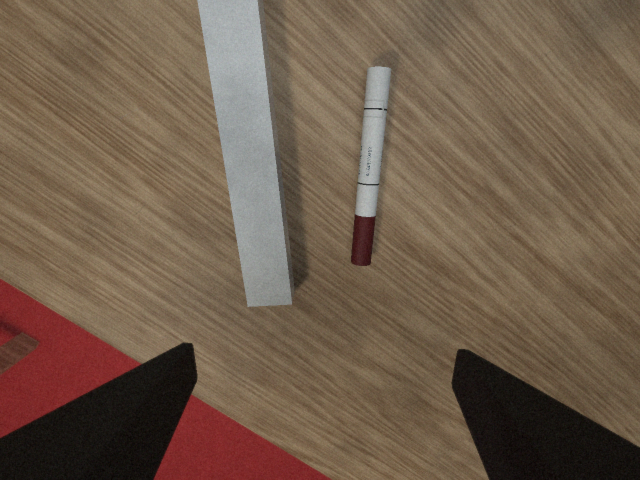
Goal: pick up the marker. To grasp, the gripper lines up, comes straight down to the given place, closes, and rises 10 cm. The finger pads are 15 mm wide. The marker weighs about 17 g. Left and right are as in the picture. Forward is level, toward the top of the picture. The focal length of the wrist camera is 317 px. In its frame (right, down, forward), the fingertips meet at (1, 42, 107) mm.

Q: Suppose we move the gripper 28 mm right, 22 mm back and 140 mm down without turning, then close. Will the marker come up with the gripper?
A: No.

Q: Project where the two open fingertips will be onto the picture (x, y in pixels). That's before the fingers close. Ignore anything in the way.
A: (305, 261) and (417, 263)
